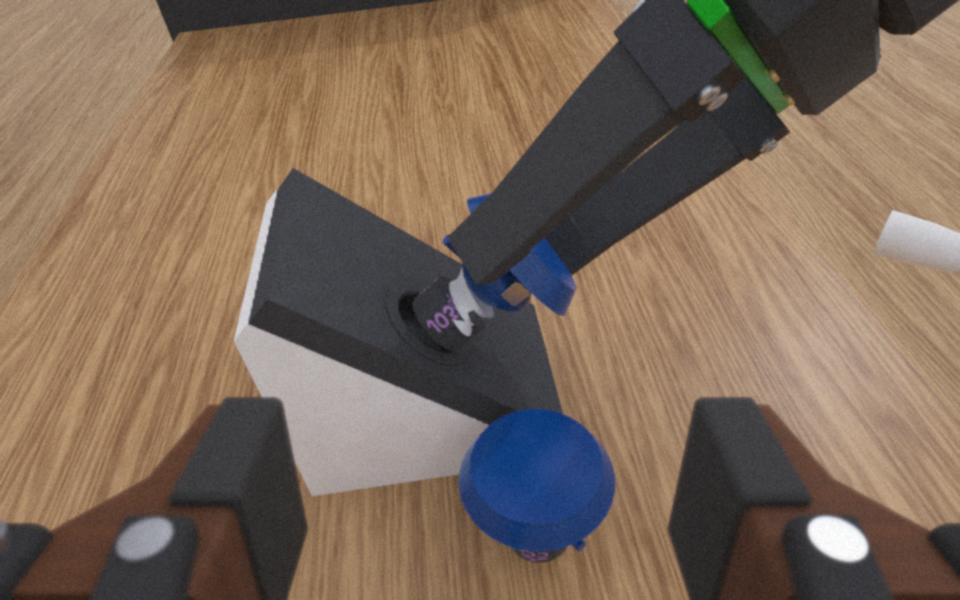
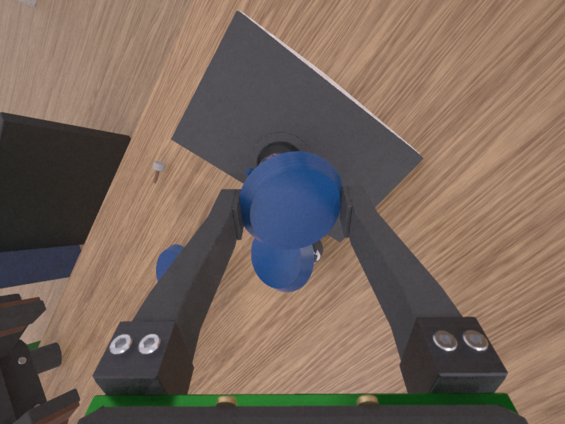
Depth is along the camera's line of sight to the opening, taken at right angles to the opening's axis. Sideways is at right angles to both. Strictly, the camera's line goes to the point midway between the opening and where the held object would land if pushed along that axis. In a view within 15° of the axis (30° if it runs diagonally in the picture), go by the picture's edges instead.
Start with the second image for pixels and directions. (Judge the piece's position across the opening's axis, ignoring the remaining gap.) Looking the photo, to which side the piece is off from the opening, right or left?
Left
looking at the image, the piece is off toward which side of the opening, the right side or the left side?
the left side
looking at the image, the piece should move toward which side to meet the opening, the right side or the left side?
the right side
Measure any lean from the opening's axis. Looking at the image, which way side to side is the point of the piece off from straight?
Left
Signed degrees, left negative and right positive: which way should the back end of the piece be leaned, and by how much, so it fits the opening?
-13°
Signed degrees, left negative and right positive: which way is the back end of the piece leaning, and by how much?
+13°
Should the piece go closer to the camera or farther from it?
Closer
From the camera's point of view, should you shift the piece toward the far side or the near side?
The near side
